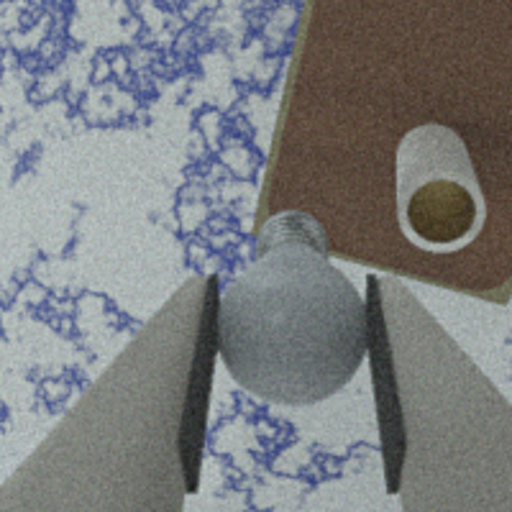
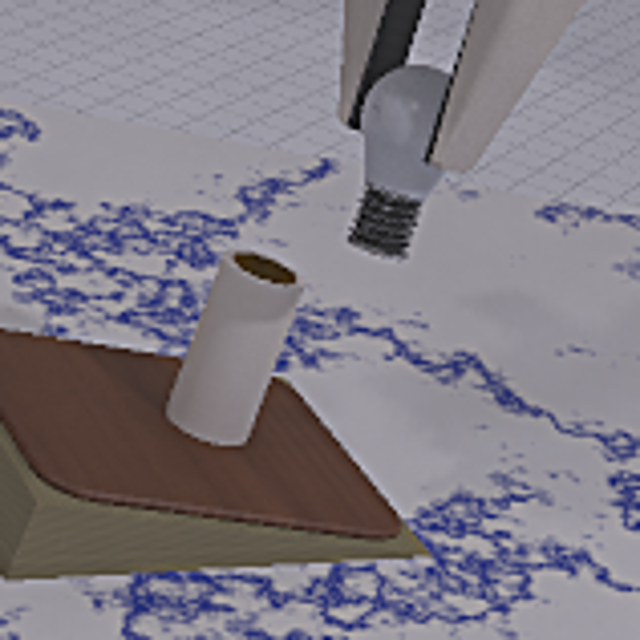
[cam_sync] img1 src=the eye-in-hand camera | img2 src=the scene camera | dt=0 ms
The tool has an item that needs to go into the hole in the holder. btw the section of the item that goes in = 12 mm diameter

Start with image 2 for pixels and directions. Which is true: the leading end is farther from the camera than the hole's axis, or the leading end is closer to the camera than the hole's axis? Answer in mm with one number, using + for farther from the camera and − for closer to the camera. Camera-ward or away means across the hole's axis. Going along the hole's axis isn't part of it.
-18.9

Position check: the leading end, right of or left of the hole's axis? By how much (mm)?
18.3 mm right

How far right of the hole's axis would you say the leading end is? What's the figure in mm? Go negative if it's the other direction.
18.3

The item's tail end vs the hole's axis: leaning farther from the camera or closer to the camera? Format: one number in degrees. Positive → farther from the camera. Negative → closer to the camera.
9

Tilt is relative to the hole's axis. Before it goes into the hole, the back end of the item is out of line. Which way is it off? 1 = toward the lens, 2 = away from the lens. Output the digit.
2
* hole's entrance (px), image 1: x=441, y=212
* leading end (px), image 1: x=292, y=240
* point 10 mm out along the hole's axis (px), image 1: x=445, y=233
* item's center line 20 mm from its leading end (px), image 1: x=292, y=308
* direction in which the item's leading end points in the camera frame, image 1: [0.00, -0.57, 0.82]
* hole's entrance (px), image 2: x=264, y=268
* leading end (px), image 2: x=375, y=250
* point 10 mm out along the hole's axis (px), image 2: x=282, y=222
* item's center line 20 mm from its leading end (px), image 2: x=409, y=148
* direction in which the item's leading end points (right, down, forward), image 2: [-0.29, 0.95, 0.11]
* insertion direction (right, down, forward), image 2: [-0.32, 0.91, 0.27]
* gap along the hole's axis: 17.4 mm
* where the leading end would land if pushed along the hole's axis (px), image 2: x=343, y=333
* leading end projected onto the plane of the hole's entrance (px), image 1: x=305, y=202

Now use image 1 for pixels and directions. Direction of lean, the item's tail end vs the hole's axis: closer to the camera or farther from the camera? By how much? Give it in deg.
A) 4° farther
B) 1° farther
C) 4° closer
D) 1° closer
A
